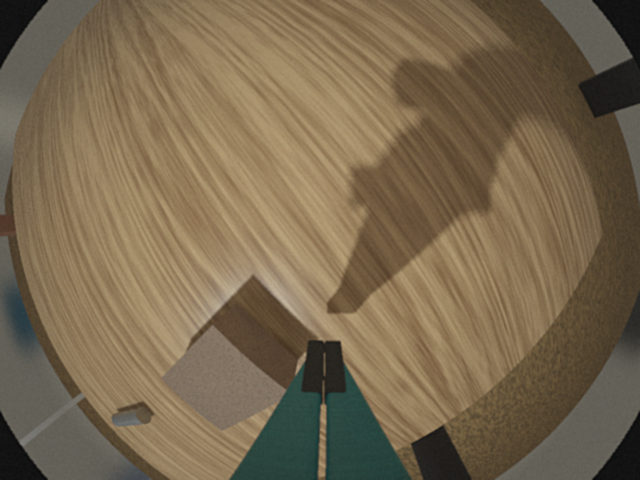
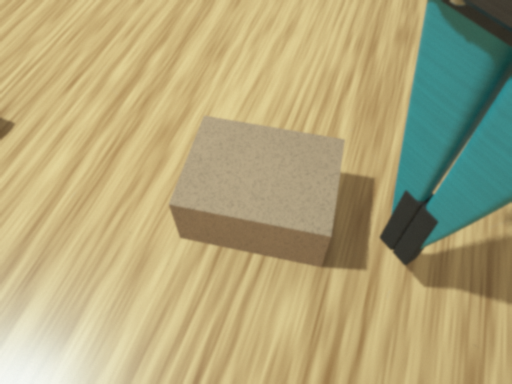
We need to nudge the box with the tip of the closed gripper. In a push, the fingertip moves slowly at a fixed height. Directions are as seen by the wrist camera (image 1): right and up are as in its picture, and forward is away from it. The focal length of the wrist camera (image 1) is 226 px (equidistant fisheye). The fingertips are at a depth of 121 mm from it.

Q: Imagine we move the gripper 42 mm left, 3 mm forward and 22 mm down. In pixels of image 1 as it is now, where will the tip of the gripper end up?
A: (257, 370)

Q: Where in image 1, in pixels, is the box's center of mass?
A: (226, 373)

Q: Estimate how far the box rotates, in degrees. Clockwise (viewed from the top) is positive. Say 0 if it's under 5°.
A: 0

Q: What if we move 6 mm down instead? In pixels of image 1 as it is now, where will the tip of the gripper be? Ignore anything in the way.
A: (324, 355)

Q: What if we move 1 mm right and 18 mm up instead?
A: (326, 318)

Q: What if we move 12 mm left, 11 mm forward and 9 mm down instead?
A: (304, 350)
